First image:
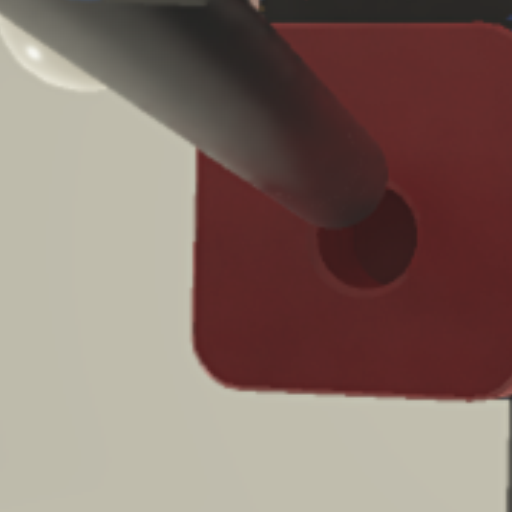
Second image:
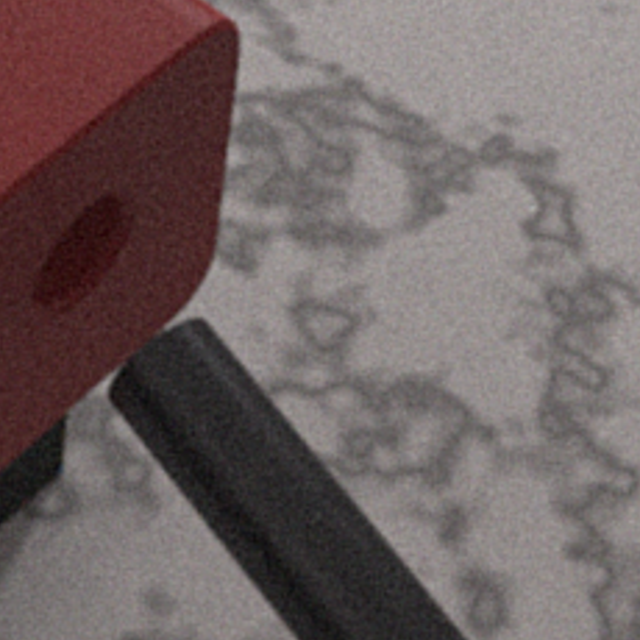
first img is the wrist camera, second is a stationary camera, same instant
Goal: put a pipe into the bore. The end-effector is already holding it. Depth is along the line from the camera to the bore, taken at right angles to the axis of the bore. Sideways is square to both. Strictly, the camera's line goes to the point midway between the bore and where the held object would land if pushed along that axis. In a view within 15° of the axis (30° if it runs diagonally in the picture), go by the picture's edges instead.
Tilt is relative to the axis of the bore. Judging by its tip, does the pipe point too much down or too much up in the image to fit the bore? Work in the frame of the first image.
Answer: down

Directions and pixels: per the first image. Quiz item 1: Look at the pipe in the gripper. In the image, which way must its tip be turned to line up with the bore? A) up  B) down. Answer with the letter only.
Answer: A

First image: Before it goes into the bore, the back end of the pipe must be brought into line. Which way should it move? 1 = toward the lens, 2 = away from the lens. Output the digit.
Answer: 2

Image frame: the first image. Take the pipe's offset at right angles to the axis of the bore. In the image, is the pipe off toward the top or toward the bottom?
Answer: Top
